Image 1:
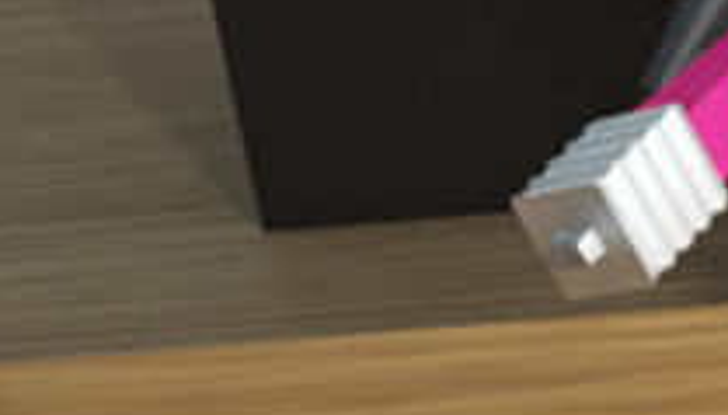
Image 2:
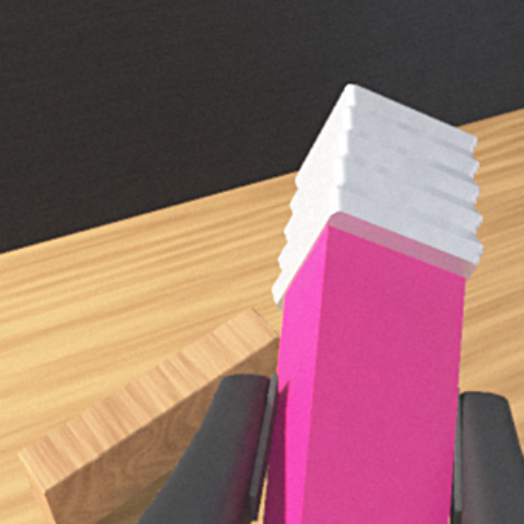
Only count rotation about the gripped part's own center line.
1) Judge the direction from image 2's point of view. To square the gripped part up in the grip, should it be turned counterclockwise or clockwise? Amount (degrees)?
counterclockwise, 22°
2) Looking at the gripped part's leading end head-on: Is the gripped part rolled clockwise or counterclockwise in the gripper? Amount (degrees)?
counterclockwise, 22°
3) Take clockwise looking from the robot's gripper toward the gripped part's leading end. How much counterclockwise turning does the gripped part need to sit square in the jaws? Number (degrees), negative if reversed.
22
